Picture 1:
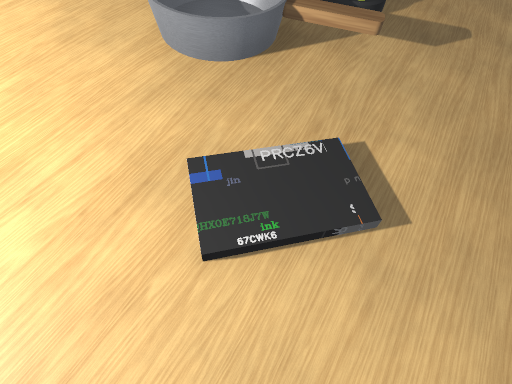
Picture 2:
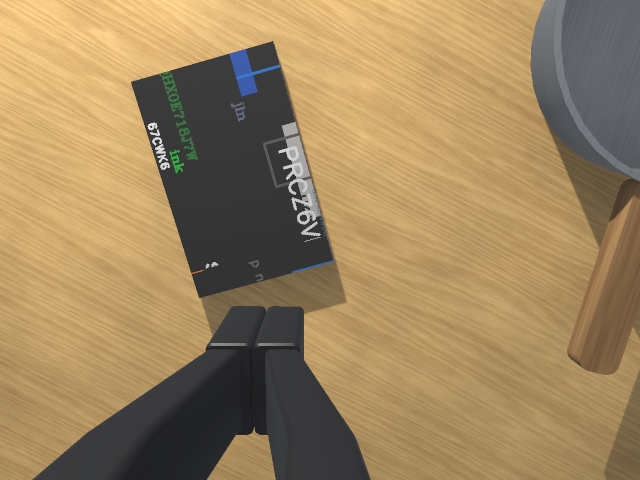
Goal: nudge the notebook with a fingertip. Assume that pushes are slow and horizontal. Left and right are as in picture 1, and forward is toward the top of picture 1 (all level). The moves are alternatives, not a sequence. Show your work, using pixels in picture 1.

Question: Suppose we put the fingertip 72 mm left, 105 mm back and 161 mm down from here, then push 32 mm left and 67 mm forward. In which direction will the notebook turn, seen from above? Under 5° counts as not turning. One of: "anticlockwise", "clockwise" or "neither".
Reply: Center of mass: (279, 191)
Path: (244, 284) to (203, 195)
Looking along the push, its line passes 54 mm left of the center of mass.
Pushing on the left turns it clockwise.
Answer: clockwise

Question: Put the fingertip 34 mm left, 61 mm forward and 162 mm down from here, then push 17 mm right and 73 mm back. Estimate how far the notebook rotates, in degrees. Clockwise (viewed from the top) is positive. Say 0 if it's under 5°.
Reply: Center of mass: (279, 191)
Path: (288, 111) to (314, 173)
Looking along the push, its line passes 34 mm left of the center of mass.
Pushing on the left turns it clockwise.
Answer: 23

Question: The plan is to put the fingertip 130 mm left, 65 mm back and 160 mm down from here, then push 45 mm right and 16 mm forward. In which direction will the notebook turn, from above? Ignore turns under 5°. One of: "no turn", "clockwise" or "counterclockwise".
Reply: Center of mass: (279, 191)
Path: (160, 226) to (227, 209)
Looking along the push, its line passes 4 mm right of the center of mass.
That leaves almost no lever to turn it.
Answer: no turn
